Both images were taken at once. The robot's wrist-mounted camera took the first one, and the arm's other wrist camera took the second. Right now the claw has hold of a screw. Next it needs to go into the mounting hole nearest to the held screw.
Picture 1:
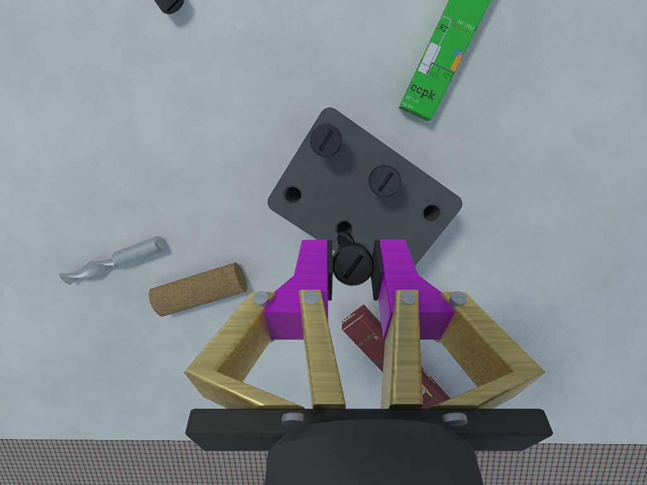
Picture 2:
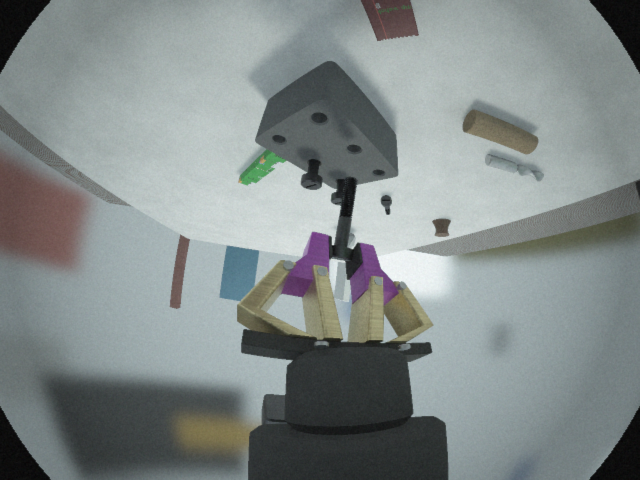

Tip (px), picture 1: (344,238)
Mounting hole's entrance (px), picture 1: (344,229)
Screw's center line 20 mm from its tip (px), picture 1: (347,248)
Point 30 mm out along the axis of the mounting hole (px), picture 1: (344,244)
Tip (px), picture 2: (351,179)
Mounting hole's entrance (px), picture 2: (353,149)
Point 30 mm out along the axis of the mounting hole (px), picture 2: (351,191)
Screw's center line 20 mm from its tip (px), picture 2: (346,210)
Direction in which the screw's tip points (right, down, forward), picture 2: [0.18, -0.97, 0.15]
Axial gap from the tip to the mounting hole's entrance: 21.7 mm
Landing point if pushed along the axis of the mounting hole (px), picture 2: (353,150)
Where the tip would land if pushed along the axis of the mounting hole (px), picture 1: (344,228)

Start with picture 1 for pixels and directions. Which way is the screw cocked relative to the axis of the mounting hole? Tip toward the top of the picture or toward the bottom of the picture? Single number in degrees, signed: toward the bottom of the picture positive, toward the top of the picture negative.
4

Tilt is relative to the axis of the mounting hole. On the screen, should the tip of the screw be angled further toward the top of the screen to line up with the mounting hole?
Yes

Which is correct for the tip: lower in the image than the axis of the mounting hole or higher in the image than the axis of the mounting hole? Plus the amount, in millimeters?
0.8 mm higher
